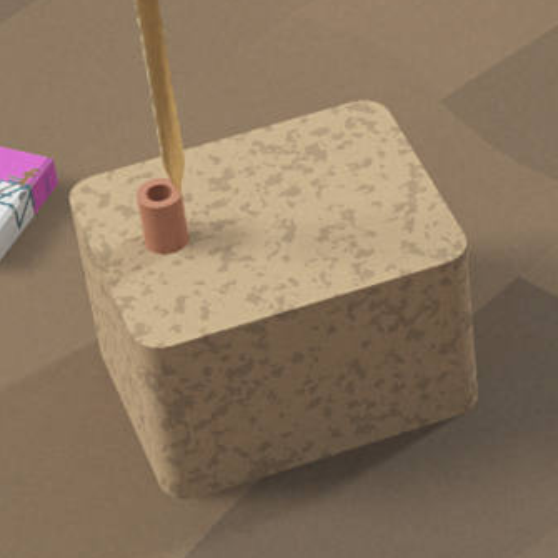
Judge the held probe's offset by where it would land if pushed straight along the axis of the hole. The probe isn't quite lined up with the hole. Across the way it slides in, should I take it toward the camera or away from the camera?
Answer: away
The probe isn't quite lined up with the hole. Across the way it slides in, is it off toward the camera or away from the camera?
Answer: toward
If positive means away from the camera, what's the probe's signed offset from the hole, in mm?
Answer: -2 mm
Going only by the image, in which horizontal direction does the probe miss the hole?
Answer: Rightward
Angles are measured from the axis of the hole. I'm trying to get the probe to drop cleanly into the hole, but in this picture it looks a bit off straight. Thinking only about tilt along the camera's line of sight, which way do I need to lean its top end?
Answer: Toward the camera
